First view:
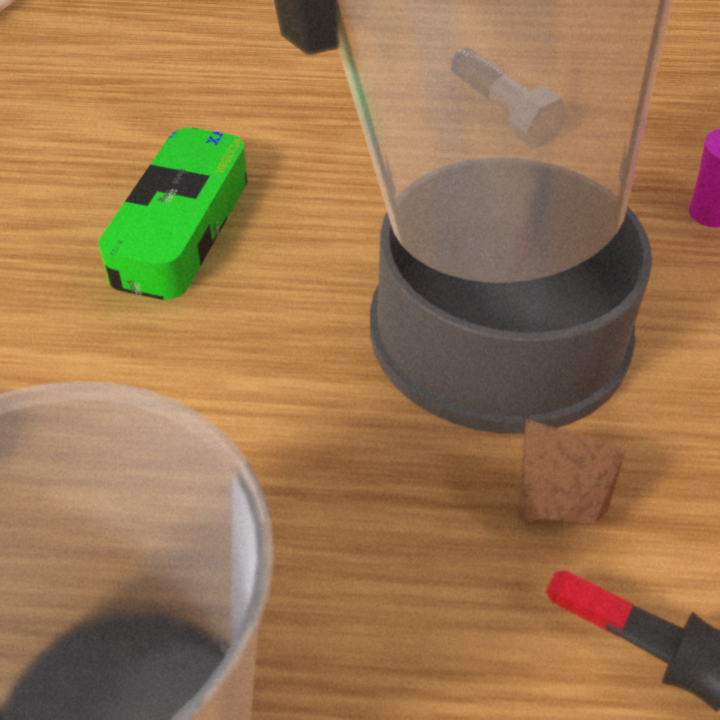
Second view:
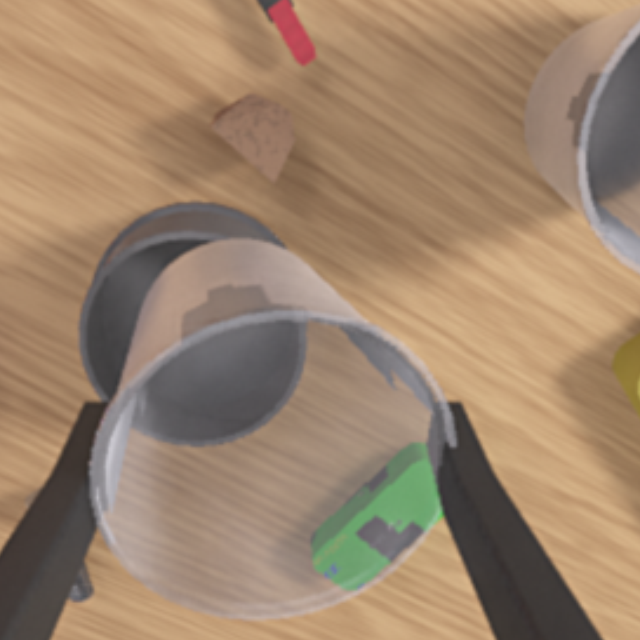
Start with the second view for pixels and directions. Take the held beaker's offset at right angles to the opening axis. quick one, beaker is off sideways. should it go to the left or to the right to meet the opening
to the left
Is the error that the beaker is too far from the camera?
No
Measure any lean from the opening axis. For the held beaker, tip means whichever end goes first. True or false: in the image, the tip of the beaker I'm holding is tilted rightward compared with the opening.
False
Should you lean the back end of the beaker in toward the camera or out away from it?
toward
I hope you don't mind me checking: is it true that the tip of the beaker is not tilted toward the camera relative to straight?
No
